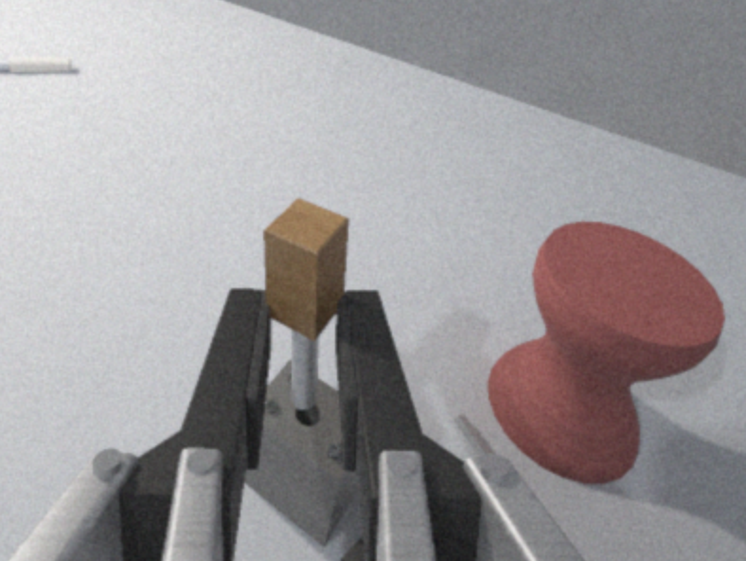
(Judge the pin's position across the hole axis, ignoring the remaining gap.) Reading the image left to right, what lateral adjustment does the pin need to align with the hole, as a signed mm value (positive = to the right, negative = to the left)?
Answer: +2 mm

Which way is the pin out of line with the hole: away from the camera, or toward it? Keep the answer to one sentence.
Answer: It is out of line toward the camera.

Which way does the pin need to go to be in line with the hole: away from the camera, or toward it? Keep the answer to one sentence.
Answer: It needs to go away from the camera.

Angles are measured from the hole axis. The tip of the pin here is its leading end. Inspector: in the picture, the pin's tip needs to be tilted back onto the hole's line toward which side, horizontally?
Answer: Left
